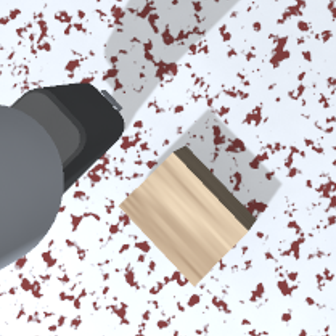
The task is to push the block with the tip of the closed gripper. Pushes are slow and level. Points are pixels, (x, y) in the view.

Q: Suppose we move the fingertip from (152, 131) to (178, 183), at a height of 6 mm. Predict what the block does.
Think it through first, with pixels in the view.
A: In the view, it goes mostly down.
The center of mass is at (189, 213). Projected to the push's height, it's at (192, 210).
The push's line passes through the center of mass.
Pushing down, through the center of mass, slides it with almost no turn.
Answer: It slides along with almost no turn.
